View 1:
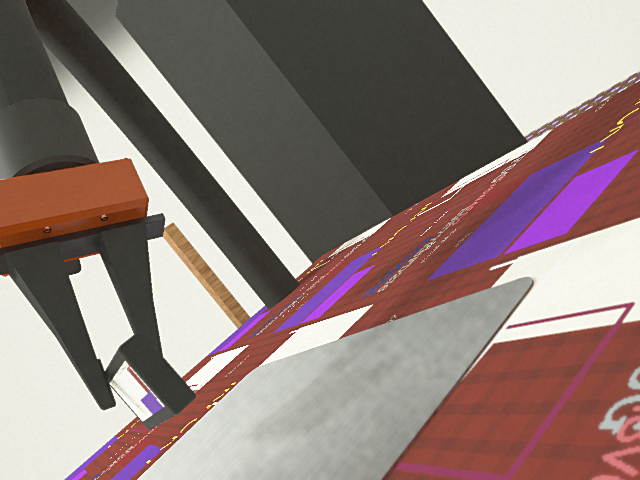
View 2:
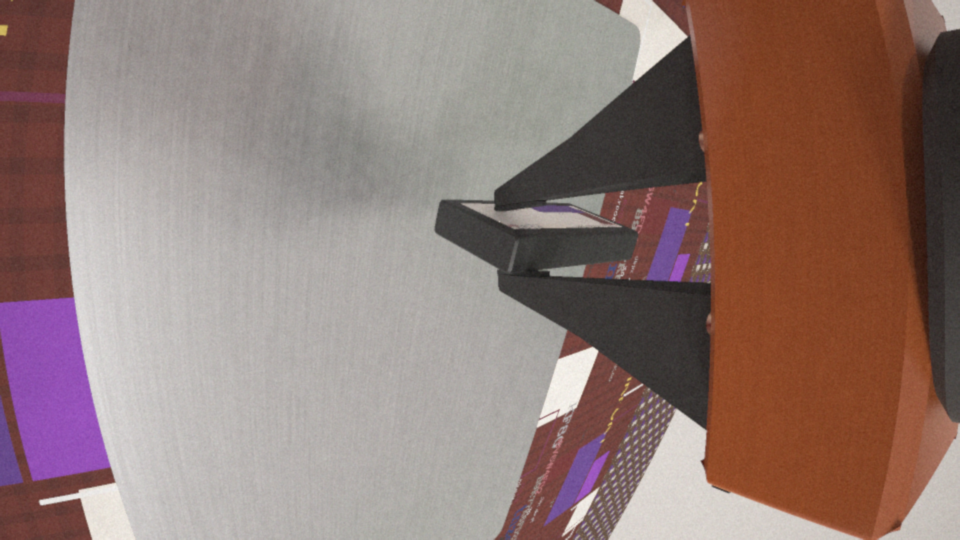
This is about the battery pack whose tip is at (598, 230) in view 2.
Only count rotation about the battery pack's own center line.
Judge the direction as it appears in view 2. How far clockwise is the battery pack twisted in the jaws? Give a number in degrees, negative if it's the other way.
22
